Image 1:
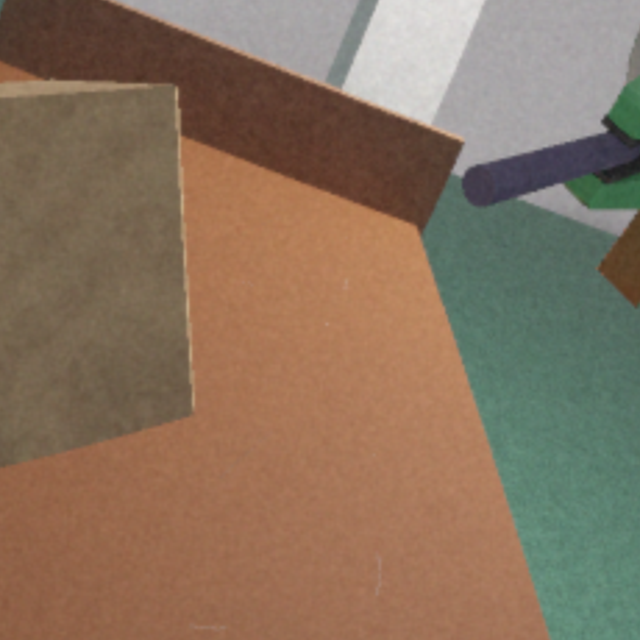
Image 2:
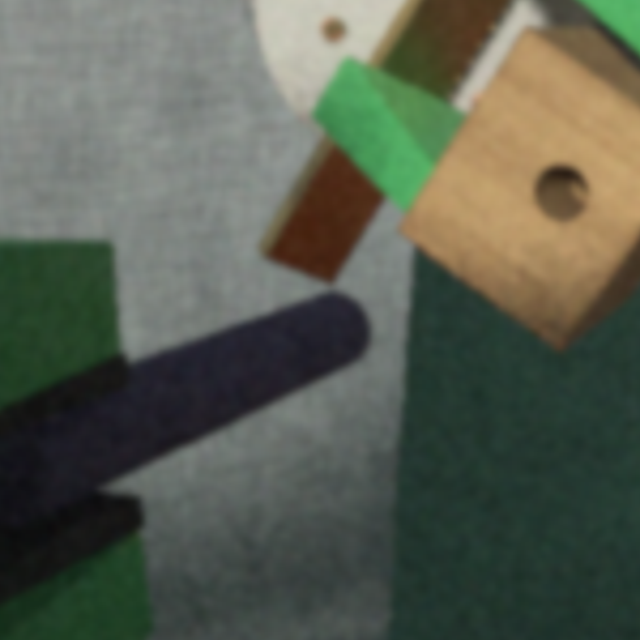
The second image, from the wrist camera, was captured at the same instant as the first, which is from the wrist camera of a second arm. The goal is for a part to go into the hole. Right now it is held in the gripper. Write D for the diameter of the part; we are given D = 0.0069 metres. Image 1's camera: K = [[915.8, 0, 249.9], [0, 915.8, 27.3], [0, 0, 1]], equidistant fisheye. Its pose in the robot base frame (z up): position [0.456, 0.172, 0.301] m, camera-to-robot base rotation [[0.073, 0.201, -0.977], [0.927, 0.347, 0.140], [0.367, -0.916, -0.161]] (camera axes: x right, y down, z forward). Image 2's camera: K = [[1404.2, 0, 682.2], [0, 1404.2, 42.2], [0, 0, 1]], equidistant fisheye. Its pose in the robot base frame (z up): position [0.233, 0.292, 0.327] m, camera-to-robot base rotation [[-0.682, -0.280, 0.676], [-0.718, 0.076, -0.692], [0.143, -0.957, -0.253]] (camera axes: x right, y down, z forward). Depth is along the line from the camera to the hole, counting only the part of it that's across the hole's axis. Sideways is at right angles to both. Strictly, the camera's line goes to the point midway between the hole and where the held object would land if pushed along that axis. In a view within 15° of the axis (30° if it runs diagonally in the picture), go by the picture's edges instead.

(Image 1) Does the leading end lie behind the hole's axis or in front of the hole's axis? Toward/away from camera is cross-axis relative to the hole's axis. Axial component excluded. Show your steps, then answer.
Image 1: leading end at (478, 186), hole at (108, 216)
Image 2: leading end at (335, 329), hole at (561, 192)
Let g be the gap along the axis, d the offset away from image 1's camera, and s the offset downward in image 1
s ≈ 5.4 mm
In image 1 it looks 57.2 mm out along the axis: 0.89 g - 0.45 d + 0.01 s = 57.2
In image 2 it looks 4.3 mm across the axis (down is positive): 0.94 d + 0.35 s = 4.3
Solving: g = 65.5 mm, d = 2.6 mm
Answer: Behind
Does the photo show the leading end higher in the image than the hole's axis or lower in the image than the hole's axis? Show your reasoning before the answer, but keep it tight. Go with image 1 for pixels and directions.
Leading end at (478, 186), hole at (108, 216)
Gap along the axis ≈ 65.4 mm
Pushed straight in, it lands at (106, 265)
Its miss has a component of 47.5 px toward the bottom of the picture
Scale that way ≈ 8.84 px/mm
Offset = 47.5 / 8.84 = 5.4 mm
Answer: Lower
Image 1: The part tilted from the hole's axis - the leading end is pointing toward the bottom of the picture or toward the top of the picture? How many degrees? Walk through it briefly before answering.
Leading end at (478, 186)
30 mm back along its center line: (579, 157)
If it were straight, that would be at (580, 160)
The difference has a component of 2.8 px toward the top of the picture
At about 5.46 px/mm, that's 2.8 / 5.46 = 0.5 mm
Its tail end leans asin(0.5 / 30) = 1° that way, so its leading end points toward the bottom of the picture
Answer: 1 degree down
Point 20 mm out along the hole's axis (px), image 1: (251, 193)
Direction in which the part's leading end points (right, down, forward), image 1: [-0.80, 0.05, -0.60]
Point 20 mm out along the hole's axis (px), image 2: (515, 210)
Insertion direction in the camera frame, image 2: [0.19, 0.00, 0.98]
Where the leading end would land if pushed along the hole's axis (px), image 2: (545, 233)
